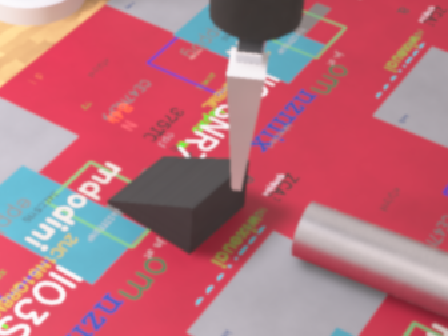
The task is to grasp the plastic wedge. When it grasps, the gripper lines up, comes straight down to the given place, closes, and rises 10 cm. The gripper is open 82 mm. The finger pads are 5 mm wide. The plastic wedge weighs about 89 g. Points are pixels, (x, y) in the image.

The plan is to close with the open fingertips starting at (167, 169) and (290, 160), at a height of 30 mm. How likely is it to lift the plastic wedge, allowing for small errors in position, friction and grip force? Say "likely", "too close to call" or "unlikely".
unlikely
